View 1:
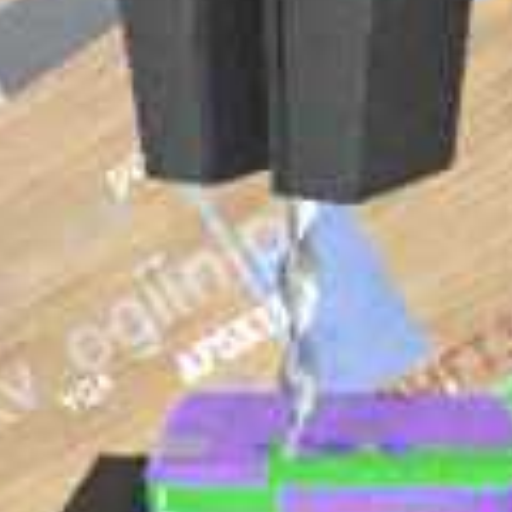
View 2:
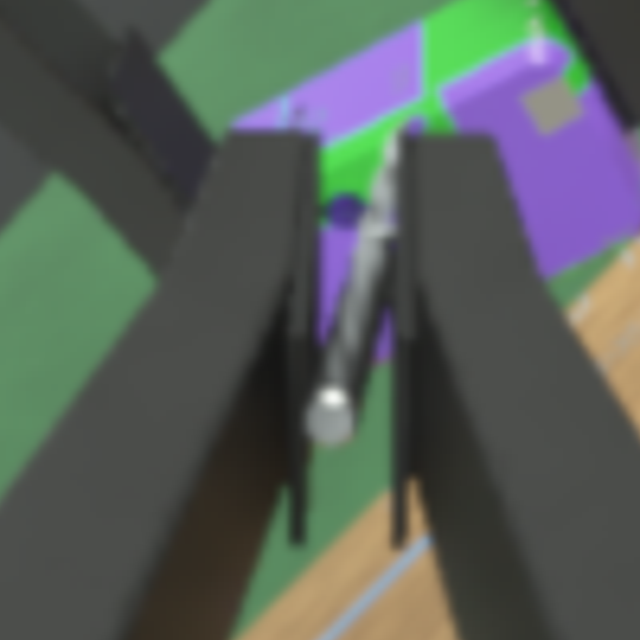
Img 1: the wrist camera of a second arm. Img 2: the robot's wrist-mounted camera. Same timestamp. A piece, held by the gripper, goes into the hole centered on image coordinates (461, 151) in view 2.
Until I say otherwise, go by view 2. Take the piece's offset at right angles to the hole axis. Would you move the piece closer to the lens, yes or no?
No
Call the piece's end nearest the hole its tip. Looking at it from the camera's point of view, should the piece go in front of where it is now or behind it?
behind
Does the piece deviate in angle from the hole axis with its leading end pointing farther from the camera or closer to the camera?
Farther
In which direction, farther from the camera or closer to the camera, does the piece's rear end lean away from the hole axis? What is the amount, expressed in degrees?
Closer, 7°
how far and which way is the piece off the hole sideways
5 mm left
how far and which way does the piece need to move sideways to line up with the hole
5 mm right
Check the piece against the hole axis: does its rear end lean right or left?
Left
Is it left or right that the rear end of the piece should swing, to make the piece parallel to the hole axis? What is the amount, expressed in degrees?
Right, 6°
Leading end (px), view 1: (297, 452)
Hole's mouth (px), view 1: (276, 447)
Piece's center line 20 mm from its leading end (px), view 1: (299, 273)
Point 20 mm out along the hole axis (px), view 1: (272, 266)
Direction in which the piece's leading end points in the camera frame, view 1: [-0.03, 0.80, 0.60]
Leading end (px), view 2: (412, 129)
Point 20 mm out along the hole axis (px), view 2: (469, 253)
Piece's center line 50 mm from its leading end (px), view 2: (347, 357)
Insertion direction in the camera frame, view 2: [0.04, -0.50, 0.86]
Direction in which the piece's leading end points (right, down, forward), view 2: [0.14, -0.39, 0.91]
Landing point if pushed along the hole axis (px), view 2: (412, 122)
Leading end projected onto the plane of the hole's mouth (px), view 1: (298, 467)
